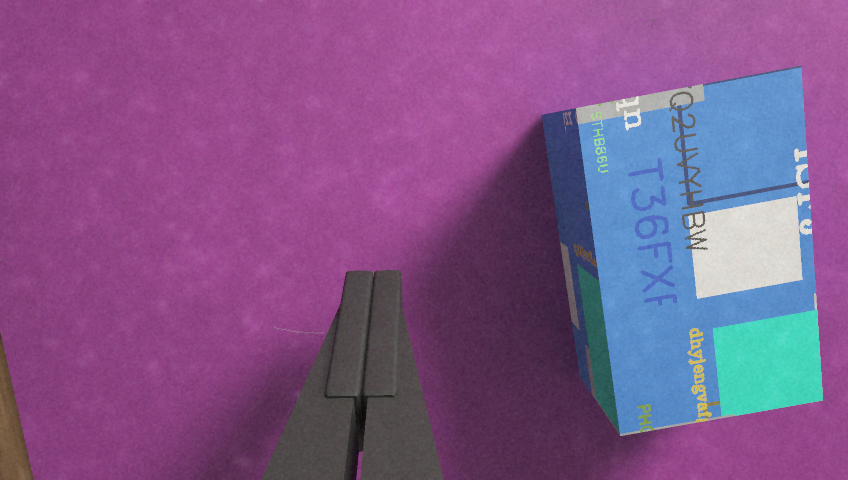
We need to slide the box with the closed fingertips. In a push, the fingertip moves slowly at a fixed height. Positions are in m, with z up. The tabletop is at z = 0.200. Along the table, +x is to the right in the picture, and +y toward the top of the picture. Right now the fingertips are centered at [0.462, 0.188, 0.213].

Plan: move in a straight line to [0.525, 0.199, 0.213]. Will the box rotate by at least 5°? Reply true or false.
false
